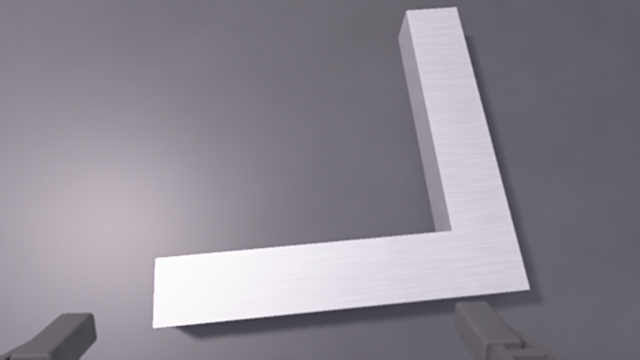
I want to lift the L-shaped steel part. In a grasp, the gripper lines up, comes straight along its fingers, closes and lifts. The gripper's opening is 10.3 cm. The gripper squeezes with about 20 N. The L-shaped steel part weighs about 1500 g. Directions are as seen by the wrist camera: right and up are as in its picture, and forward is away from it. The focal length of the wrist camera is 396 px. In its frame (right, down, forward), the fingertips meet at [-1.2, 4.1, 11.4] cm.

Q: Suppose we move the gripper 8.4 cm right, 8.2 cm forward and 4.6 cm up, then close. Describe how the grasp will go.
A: It slips out of the fingers as they lift.
